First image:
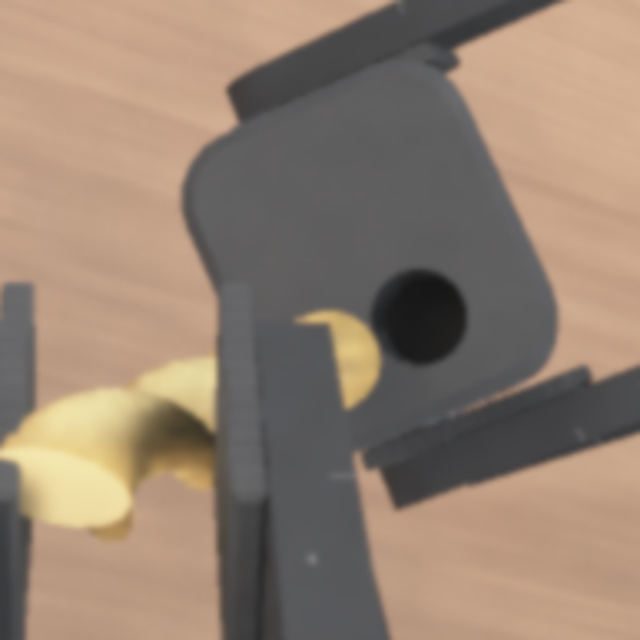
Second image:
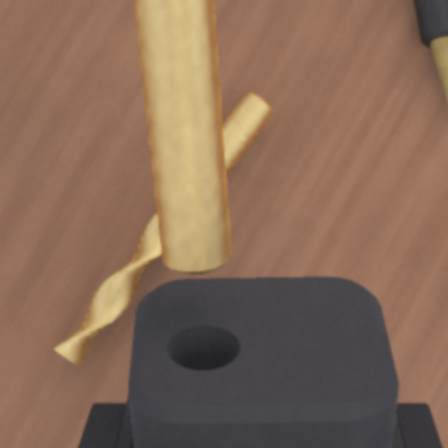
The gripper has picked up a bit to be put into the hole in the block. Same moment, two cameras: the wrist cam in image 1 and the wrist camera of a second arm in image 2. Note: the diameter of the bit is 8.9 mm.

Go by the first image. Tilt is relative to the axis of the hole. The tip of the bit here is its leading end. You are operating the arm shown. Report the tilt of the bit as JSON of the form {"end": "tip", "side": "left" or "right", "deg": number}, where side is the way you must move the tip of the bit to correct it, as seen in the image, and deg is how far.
{"end": "tip", "side": "left", "deg": 5}
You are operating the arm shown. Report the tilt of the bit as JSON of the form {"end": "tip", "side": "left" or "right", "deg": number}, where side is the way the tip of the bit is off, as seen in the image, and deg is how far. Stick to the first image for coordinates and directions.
{"end": "tip", "side": "right", "deg": 5}
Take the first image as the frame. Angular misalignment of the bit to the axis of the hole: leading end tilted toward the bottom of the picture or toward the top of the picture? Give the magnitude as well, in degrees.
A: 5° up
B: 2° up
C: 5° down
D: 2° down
A
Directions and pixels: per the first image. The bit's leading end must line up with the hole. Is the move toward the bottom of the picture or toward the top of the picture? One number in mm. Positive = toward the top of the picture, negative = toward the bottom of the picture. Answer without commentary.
4
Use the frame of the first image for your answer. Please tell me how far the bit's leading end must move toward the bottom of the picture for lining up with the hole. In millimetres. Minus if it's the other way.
-4
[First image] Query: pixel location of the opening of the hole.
(419, 317)
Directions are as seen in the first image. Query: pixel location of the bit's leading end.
(332, 359)
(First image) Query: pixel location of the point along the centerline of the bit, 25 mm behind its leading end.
(276, 385)
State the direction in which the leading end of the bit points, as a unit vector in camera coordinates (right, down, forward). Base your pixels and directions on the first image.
[0.25, 0.00, 0.97]
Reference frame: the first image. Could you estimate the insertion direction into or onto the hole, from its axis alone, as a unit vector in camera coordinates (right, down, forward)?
[0.16, 0.10, 0.98]
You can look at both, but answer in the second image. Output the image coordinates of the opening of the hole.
(204, 347)
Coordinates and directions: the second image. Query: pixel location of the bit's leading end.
(197, 261)
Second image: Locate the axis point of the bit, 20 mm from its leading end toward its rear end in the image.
(183, 110)
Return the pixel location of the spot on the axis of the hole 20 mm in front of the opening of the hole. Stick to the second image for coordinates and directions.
(199, 209)
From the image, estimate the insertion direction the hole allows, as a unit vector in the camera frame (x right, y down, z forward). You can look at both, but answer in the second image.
[-0.01, 0.79, 0.61]
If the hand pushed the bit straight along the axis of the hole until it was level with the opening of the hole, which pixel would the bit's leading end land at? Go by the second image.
(199, 307)
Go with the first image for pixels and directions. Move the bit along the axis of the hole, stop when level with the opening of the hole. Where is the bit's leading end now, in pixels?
(339, 360)
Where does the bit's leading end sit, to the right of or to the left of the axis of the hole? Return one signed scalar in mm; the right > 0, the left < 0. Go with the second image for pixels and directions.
0
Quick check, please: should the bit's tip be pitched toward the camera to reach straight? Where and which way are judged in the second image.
No
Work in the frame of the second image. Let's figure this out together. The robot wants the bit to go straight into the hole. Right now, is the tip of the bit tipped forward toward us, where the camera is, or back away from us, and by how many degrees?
Forward toward us, 7 degrees.
